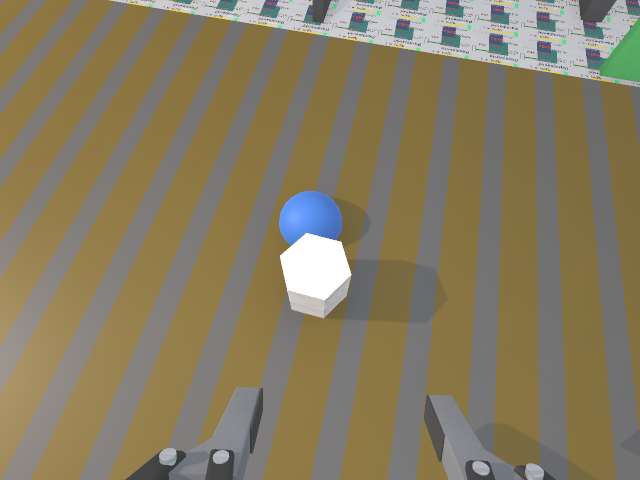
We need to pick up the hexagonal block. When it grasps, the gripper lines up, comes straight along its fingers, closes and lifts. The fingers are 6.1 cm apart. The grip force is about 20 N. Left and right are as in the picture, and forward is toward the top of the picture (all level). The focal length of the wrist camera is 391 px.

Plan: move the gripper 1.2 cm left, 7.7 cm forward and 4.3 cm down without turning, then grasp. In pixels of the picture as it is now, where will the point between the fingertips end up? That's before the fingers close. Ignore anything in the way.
[313, 258]

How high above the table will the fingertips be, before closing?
2.4 cm

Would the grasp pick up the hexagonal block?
Yes
